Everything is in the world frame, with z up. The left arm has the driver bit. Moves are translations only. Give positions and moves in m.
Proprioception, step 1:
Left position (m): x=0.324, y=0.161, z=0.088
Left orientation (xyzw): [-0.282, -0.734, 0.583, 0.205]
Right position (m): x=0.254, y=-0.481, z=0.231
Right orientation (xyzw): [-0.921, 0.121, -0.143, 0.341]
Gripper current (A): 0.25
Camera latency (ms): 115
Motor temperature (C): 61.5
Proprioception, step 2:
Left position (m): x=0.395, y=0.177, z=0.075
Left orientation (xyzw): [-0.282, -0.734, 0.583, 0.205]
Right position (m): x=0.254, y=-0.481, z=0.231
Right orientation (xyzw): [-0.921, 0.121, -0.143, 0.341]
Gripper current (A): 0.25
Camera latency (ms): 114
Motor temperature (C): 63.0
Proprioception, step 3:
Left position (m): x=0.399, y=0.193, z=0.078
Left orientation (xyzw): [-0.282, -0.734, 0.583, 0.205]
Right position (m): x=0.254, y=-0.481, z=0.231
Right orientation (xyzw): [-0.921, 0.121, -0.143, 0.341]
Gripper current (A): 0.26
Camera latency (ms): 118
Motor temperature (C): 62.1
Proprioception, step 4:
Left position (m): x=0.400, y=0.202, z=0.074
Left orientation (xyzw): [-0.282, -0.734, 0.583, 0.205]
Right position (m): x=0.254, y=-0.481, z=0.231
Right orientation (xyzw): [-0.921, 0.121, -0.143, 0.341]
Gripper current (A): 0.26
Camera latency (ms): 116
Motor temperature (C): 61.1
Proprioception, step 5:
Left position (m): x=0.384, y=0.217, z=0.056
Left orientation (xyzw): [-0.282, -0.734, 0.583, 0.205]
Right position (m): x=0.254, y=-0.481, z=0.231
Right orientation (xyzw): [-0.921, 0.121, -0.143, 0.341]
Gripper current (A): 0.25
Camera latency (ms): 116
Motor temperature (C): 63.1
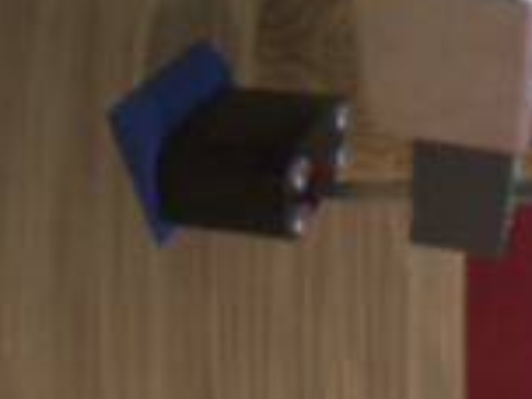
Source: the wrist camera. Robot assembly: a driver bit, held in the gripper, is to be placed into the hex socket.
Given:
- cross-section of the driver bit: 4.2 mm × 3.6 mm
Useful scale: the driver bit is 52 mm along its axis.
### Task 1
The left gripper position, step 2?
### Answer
x=0.395, y=0.177, z=0.075
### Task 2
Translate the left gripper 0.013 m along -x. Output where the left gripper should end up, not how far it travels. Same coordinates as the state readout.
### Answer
x=0.371, y=0.217, z=0.056
